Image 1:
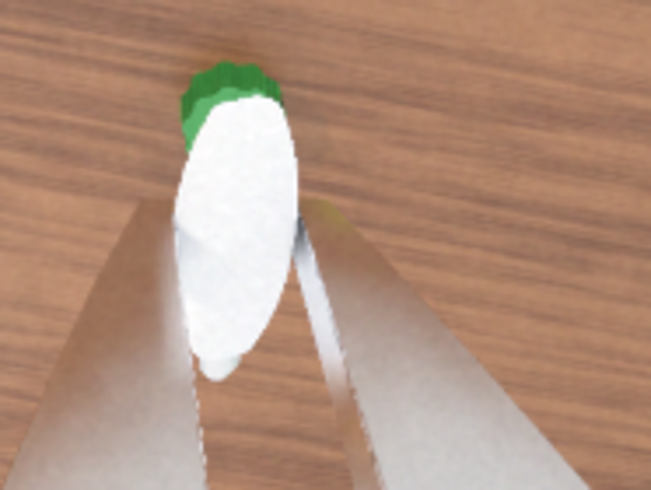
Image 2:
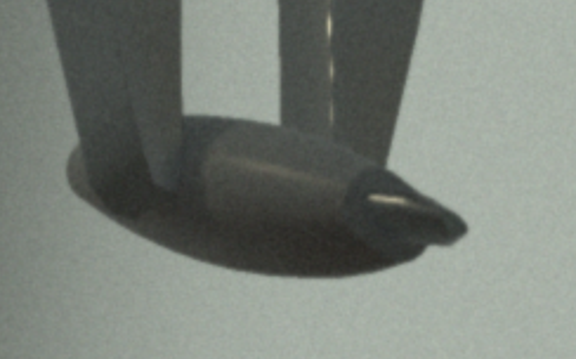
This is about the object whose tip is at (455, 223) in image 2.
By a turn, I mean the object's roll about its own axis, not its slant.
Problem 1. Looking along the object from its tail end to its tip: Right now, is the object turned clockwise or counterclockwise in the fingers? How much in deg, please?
17° counterclockwise
